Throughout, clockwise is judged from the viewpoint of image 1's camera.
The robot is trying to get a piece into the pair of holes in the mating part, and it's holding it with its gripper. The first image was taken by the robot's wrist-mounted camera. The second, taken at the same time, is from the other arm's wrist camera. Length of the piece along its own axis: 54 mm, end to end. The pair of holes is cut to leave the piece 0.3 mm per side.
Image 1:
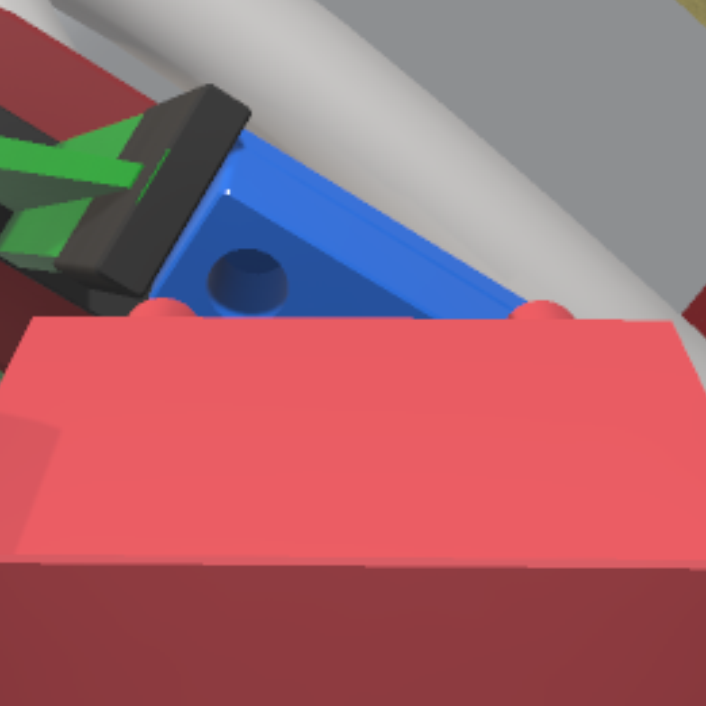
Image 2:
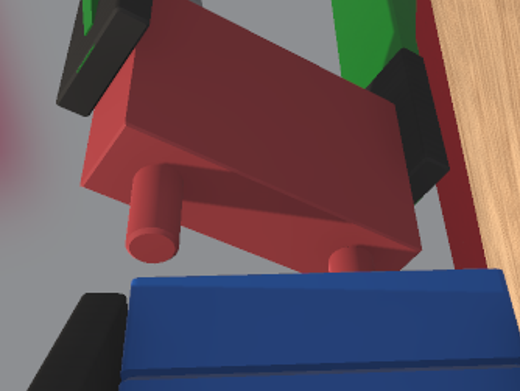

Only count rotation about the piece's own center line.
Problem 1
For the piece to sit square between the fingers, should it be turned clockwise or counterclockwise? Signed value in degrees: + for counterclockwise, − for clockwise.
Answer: 0
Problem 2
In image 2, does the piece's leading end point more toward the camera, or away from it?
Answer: toward
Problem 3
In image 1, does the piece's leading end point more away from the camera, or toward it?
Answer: away
